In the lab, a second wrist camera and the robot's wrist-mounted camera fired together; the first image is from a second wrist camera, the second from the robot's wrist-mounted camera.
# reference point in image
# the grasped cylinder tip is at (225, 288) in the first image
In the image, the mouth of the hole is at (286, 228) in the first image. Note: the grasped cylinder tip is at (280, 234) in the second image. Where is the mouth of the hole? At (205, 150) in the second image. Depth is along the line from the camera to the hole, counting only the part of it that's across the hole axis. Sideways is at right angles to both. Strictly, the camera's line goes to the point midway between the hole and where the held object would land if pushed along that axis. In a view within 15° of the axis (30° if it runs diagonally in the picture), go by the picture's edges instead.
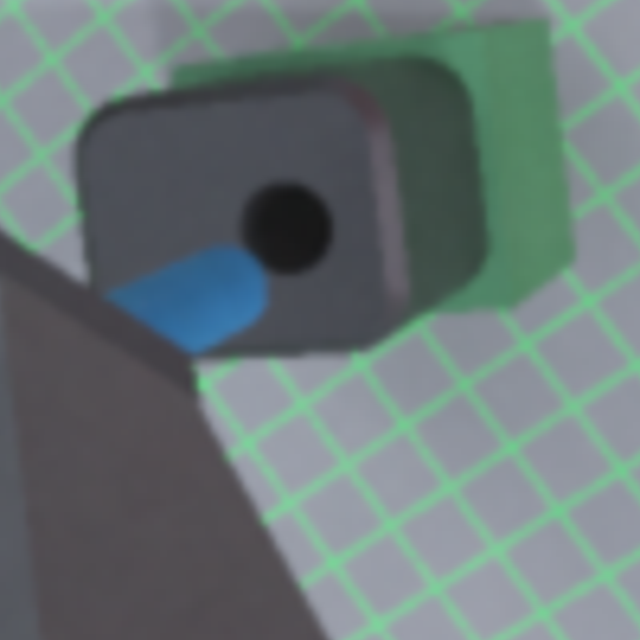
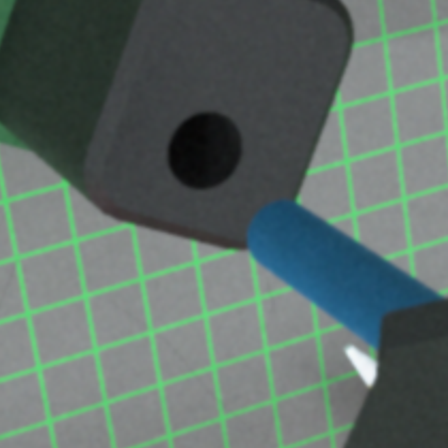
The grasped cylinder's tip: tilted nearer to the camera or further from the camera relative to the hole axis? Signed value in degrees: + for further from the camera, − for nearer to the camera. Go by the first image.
-1
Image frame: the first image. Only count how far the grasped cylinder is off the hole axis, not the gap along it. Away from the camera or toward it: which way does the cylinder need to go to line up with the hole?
away
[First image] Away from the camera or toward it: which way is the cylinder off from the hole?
toward
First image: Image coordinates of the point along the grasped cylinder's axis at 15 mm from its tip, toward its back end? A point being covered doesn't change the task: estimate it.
(161, 319)
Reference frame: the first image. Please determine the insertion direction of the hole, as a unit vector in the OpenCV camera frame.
[0.46, -0.08, 0.88]
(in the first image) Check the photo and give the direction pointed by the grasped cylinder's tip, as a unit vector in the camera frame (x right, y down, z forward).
[0.48, -0.10, 0.87]
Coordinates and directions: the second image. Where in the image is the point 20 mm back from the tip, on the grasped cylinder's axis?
(373, 298)
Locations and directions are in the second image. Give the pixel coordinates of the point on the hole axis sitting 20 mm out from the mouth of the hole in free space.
(283, 205)
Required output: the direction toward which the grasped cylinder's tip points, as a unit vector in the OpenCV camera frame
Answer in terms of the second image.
[-0.44, -0.25, 0.86]
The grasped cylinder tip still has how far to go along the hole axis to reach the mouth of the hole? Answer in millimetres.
25.2 mm
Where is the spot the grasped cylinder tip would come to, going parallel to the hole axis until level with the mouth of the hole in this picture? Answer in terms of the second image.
(182, 162)
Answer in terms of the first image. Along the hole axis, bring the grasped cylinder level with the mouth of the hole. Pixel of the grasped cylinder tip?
(309, 249)
